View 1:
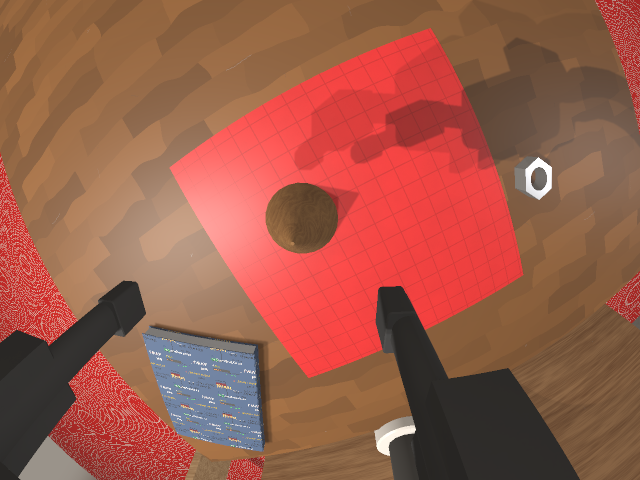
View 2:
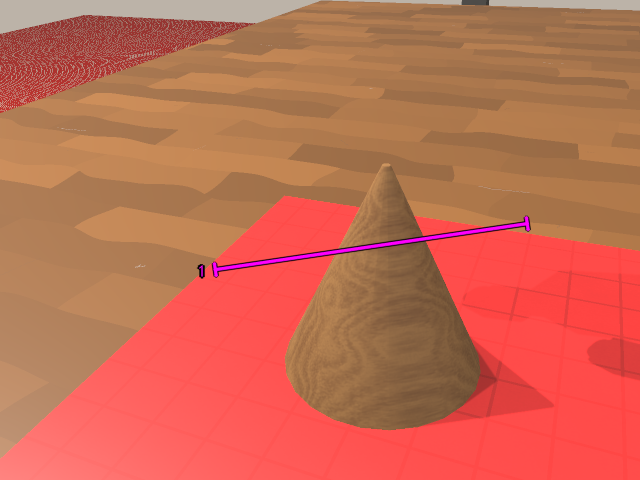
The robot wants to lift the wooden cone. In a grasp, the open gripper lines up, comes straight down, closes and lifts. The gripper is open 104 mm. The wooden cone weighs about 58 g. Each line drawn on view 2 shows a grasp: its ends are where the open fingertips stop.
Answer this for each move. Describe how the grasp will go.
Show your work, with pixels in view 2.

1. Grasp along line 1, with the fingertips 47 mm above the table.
Open fingertips: (215, 269) and (527, 223)
Way in: clear.
The fingers overlap it by 27 mm from their tips.
Width at the pads: 25 mm
Once gripped, the pads press on it about 25° from head-on.
Weight: about 58 g
Center of mass: (382, 313), 1 mm horizontally from the middle of where it's gripped
The pads can hold that.
Answer: It's held firmly, and lifts cleanly.
